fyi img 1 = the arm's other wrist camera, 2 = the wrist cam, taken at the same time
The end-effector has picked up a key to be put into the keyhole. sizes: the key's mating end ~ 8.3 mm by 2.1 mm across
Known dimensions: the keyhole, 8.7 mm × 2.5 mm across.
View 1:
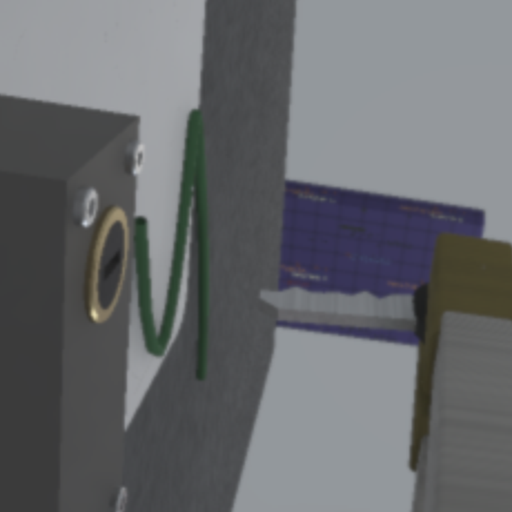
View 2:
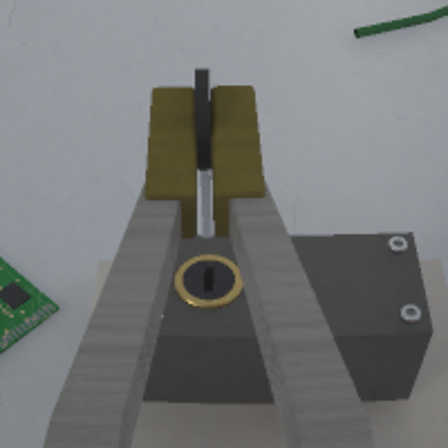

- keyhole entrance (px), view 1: (111, 265)
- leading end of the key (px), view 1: (259, 300)
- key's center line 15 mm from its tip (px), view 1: (357, 308)
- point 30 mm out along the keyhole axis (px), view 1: (303, 292)
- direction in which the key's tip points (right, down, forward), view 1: [-0.98, -0.09, -0.18]
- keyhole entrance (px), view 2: (208, 279)
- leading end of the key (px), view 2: (207, 234)
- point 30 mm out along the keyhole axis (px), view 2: (207, 202)
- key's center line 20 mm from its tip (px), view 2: (205, 170)
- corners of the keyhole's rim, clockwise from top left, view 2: (204, 267), (214, 267), (213, 292), (203, 292)
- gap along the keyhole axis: 24 mm
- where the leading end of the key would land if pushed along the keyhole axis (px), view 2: (208, 294)
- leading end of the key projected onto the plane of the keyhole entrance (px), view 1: (101, 277)

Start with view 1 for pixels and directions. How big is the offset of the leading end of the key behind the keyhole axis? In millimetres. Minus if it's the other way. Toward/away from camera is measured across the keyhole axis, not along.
-5

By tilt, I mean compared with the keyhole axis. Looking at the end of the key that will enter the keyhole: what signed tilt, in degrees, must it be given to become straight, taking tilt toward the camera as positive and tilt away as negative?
-5°

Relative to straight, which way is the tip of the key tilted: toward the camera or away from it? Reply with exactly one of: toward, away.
toward

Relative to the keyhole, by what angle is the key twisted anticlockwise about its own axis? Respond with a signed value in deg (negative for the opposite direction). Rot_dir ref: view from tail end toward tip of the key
3

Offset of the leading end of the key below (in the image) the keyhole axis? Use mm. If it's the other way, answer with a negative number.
2

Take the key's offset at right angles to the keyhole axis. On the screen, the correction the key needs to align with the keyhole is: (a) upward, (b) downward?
(a) upward

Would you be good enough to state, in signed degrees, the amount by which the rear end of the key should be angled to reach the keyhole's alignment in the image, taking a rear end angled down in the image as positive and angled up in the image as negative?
+3°

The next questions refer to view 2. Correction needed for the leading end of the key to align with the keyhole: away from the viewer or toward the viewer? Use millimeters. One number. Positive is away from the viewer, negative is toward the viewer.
5
